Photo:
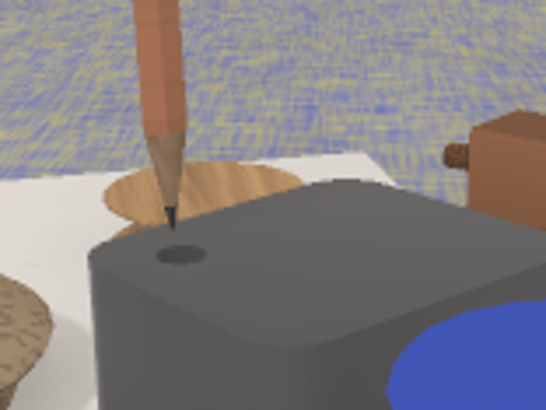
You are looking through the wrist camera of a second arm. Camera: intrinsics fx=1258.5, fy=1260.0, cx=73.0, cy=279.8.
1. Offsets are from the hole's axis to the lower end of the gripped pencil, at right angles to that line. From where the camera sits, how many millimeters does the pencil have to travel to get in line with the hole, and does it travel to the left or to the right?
1.3 mm, to the right
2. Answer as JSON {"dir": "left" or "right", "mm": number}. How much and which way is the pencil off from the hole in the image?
{"dir": "left", "mm": 1.3}
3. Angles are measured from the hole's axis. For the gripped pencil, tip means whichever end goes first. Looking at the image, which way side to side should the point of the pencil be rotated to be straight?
Left
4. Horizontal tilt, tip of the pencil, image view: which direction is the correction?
Left
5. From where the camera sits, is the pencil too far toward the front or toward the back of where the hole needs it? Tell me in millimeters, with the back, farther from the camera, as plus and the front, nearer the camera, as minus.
+10.8 mm
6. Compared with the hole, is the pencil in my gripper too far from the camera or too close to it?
It's too far from the camera.
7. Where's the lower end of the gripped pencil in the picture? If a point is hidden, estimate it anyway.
(172, 228)
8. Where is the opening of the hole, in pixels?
(181, 254)
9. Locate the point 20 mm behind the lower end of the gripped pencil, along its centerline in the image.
(164, 117)
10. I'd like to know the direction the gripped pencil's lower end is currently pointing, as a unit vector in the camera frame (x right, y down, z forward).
[0.10, 0.93, 0.34]
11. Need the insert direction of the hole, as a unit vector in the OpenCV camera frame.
[0.07, 0.93, 0.37]
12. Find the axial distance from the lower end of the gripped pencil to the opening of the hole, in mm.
1.0
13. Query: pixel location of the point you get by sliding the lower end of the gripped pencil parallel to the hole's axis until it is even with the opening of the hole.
(172, 233)
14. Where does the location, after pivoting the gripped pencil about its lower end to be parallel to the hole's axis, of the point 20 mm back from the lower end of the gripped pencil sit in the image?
(168, 118)
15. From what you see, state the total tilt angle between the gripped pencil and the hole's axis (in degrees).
2
